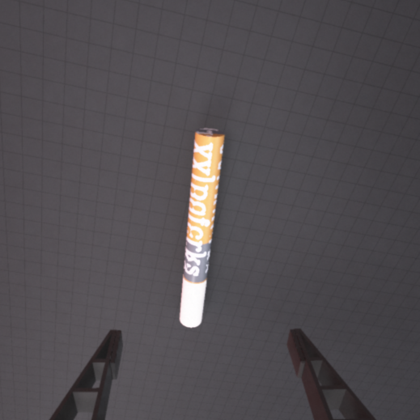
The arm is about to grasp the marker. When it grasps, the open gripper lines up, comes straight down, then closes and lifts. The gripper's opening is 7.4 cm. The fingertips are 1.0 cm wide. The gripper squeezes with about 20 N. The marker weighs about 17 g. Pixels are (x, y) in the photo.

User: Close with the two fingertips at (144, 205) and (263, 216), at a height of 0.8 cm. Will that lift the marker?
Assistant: Yes
